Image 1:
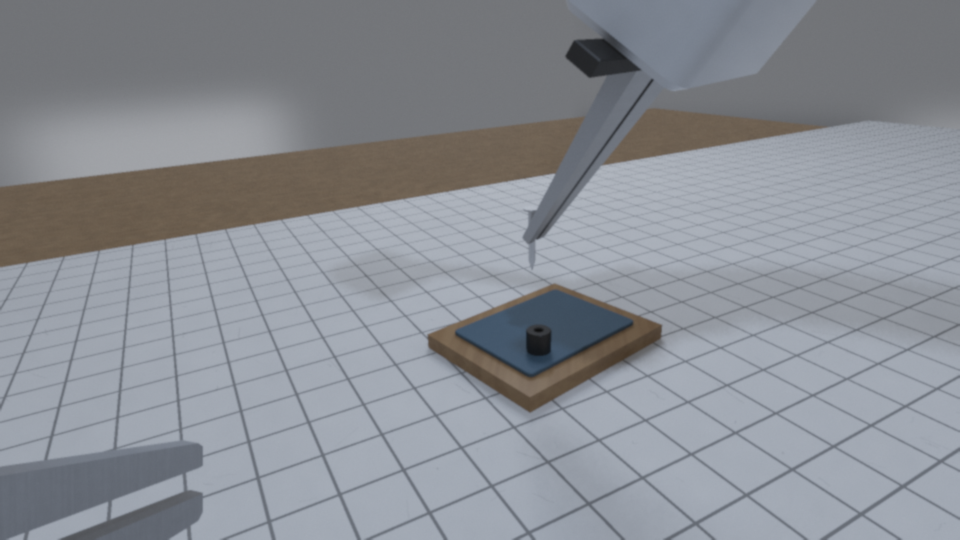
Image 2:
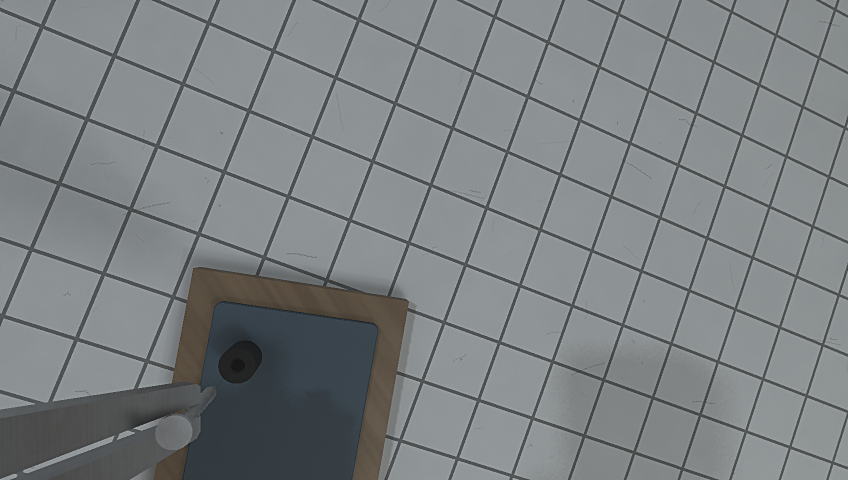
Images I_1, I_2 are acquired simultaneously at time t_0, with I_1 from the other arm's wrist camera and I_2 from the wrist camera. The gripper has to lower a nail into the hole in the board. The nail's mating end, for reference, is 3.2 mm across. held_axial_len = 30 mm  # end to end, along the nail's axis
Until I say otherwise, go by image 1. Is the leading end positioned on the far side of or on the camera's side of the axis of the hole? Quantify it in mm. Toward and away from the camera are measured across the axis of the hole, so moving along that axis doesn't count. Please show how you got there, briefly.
Image 1: leading end at [531, 270], hole at [538, 329]
Image 2: leading end at [215, 387], hole at [237, 365]
Let g be the gap along the axis, d the offset away from image 1's camera, and s the offset to the right in image 1
s ≈ -3.0 mm
In image 1 it looks 27.3 mm out along the axis: 0.88 g + 0.47 d = 27.3
In image 2 it looks -0.6 mm across the axis (right is positive): 0.97 d - 0.23 s = -0.6
Solving: g = 31.7 mm, d = -1.3 mm
=> camera's side, 1.3 mm
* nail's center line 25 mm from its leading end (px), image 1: [531, 218]
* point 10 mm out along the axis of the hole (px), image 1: [538, 311]
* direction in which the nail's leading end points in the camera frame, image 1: [0.04, 0.93, 0.37]
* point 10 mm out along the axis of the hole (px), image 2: [229, 374]
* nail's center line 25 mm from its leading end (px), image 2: [181, 424]
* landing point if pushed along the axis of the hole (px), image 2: [242, 357]
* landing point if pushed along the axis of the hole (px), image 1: [532, 331]
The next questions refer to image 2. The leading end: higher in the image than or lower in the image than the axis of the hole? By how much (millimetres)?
higher, 2.8 mm
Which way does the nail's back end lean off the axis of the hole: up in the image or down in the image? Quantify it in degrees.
0°
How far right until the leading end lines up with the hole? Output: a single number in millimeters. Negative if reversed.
-1.7
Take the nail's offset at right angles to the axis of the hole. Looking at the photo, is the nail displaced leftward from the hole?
No
